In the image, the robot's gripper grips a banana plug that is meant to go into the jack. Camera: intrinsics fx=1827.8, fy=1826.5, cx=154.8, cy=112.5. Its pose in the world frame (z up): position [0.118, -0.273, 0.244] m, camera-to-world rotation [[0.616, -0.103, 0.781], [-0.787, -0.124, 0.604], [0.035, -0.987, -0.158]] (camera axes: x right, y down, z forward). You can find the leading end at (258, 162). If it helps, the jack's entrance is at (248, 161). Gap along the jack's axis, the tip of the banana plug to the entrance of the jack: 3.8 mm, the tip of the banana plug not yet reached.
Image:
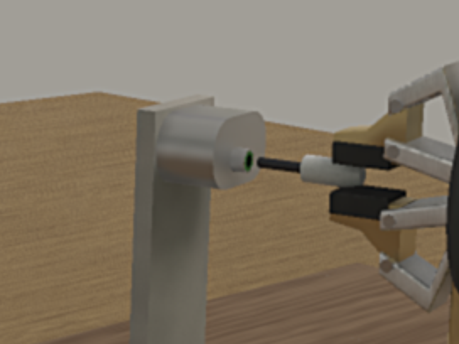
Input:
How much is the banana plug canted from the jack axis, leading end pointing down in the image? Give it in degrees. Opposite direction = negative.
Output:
0.0
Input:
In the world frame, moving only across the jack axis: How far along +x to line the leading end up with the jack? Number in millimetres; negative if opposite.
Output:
0.5
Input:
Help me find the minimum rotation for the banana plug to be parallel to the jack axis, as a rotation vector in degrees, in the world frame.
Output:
[0, 0, 0]
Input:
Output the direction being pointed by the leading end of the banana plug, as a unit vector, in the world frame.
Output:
[-0.16, 0.99, 0.00]
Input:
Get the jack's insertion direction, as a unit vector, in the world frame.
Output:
[-0.16, 0.99, 0.00]
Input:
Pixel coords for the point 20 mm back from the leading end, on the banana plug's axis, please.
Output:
(311, 169)
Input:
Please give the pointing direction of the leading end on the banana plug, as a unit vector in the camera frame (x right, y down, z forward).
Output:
[-0.88, -0.11, 0.47]
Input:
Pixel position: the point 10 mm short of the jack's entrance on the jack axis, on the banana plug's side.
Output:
(274, 164)
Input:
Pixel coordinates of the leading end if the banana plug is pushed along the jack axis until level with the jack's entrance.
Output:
(248, 160)
